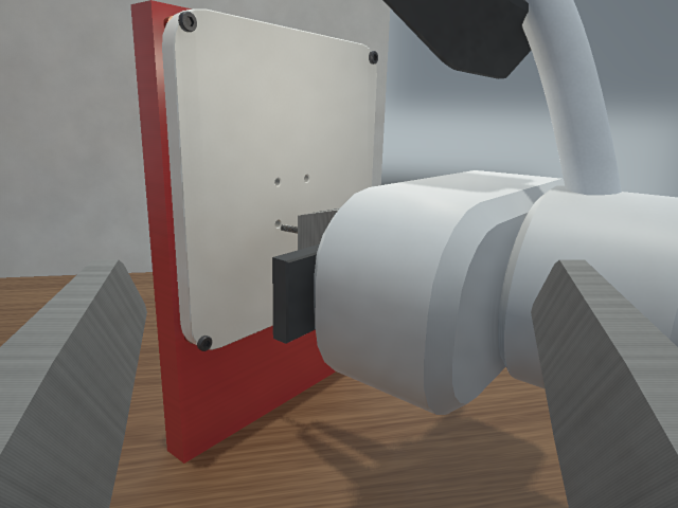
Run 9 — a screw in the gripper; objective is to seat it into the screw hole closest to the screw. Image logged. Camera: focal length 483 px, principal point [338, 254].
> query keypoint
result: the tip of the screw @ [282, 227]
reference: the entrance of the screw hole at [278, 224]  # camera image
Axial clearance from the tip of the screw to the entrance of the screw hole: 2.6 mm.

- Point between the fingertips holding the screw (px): [307, 231]
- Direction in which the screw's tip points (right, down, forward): [-0.85, -0.17, 0.50]
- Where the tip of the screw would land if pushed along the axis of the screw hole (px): [278, 226]

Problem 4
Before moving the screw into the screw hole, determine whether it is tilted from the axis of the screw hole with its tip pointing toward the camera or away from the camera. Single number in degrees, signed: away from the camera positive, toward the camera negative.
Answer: -6.5

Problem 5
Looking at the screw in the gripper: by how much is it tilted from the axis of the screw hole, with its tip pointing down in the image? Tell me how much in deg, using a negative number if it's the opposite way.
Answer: 2.0
